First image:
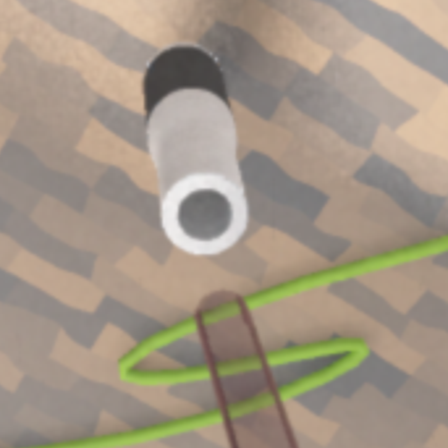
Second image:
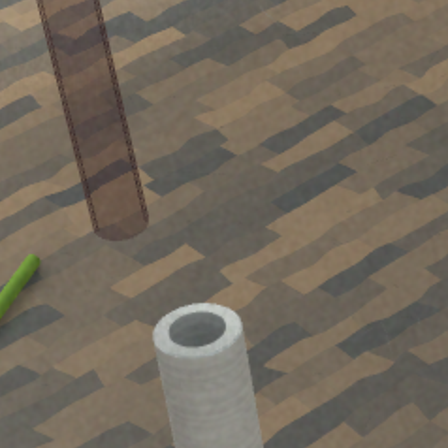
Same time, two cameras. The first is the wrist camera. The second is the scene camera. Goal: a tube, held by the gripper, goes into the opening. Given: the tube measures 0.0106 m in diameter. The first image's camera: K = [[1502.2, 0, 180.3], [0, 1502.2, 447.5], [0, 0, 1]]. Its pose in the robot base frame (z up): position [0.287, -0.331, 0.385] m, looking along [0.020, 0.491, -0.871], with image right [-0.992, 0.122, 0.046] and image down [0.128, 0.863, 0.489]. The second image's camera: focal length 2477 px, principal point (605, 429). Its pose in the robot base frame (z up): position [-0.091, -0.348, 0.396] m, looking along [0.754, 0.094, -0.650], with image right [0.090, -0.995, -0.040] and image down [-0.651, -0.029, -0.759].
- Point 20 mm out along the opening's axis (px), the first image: (211, 252)
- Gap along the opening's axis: 25.7 mm
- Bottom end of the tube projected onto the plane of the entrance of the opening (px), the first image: (213, 264)
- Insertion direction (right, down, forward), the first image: [-0.05, -0.49, 0.87]

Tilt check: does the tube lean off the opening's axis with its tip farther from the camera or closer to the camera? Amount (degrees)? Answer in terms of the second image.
Farther, 3.2°
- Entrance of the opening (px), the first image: (205, 214)

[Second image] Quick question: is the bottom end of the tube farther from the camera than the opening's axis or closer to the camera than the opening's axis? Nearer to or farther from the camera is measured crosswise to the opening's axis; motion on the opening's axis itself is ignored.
Farther

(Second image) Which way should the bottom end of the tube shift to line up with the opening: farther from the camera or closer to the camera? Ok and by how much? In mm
Closer, 3.2 mm

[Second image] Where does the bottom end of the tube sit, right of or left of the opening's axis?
Left

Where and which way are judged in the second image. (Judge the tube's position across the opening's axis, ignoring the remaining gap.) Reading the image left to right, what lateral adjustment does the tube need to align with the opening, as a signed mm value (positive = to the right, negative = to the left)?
+10.4 mm

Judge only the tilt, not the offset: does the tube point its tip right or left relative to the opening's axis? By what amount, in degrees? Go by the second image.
Right, 1.4°
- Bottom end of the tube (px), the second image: (121, 223)
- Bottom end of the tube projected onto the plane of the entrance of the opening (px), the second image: (142, 329)
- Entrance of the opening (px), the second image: (197, 329)
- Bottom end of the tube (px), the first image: (221, 315)
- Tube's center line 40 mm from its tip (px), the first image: (252, 412)

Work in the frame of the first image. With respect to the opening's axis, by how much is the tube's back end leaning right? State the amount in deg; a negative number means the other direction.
3.5

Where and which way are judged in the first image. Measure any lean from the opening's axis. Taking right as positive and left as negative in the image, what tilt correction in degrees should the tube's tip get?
3.5°

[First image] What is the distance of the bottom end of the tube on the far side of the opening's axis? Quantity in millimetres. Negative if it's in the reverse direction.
10.8

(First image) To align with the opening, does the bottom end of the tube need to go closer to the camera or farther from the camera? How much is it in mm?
Closer, 10.8 mm
